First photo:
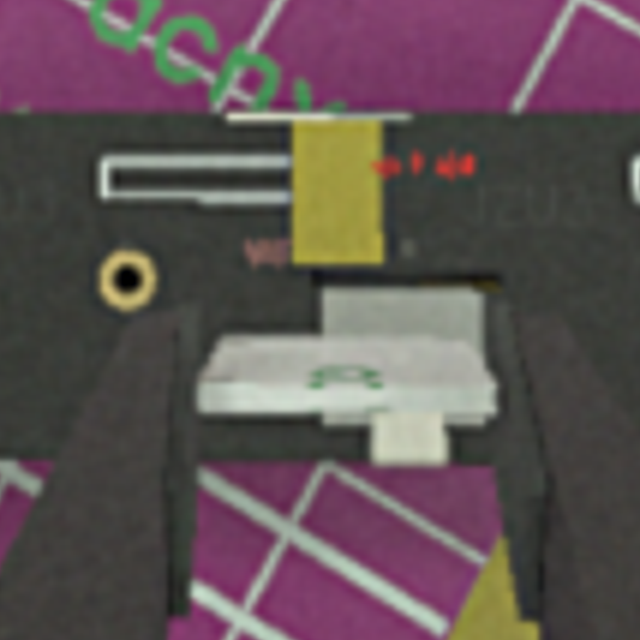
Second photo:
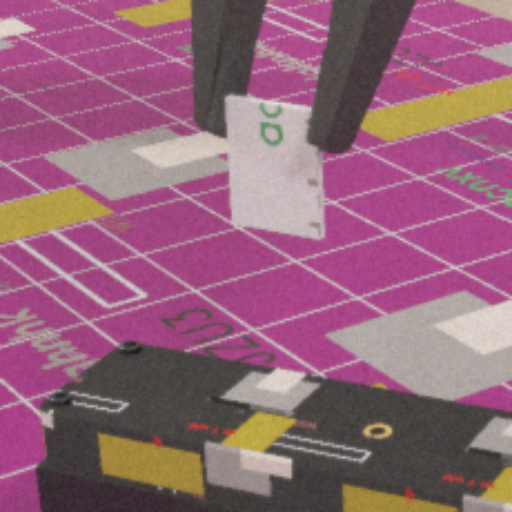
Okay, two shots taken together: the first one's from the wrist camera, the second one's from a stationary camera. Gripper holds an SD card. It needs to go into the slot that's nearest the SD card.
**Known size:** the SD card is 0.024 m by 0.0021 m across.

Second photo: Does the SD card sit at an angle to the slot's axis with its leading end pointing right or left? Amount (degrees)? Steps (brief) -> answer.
Leading end at [277, 230]
30 mm back along its center line: [272, 110]
If it were straight, that would be at [269, 110]
The difference has a component of 3.3 px right
At about 4.35 px/mm, that's 3.3 / 4.35 = 0.8 mm
Its back end leans asin(0.8 / 30) = 2° that way, so its leading end points left
Final answer: 2 degrees left
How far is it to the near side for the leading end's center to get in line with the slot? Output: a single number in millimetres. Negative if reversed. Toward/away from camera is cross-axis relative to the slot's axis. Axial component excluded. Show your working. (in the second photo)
Leading end at [277, 230], slot at [249, 406]
Gap along the axis ≈ 47.3 mm
Pushed straight in, it lands at [290, 408]
Its miss has a component of 5.6 px to the near side
Scale that way ≈ 1.85 px/mm
Offset = 5.6 / 1.85 = 3.0 mm
Final answer: -3.0
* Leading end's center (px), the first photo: [343, 349]
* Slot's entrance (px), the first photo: [408, 281]
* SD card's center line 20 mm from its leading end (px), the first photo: [345, 378]
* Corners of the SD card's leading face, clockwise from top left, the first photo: [221, 337], [465, 339], [466, 361], [221, 359]
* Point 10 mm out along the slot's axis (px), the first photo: [415, 288]
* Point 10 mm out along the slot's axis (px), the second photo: [246, 369]
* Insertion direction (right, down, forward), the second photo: [0.03, 0.92, 0.40]
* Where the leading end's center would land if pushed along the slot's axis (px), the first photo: [329, 302]
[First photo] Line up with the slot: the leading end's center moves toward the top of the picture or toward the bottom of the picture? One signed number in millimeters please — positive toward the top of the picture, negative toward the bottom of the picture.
2.6
